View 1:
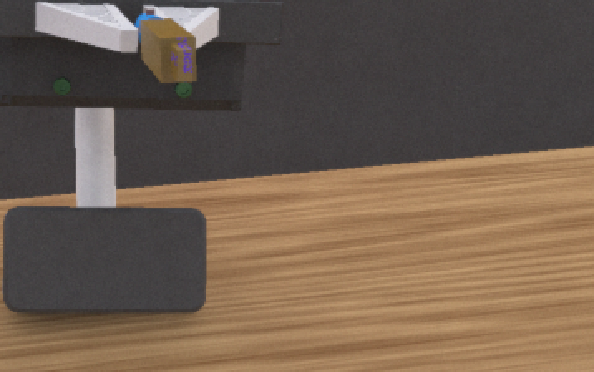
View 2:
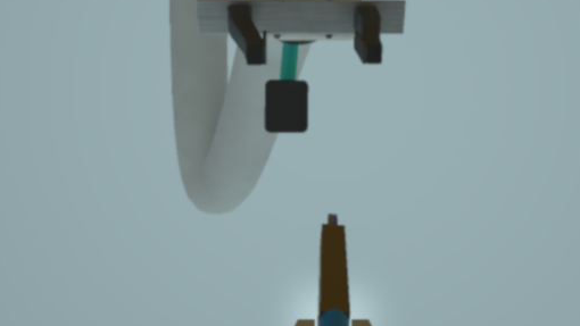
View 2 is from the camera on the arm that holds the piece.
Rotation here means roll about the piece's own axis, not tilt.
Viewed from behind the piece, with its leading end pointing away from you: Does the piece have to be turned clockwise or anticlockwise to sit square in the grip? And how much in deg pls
5 degrees anticlockwise

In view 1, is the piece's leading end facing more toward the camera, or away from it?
Toward

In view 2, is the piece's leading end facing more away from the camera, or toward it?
Away
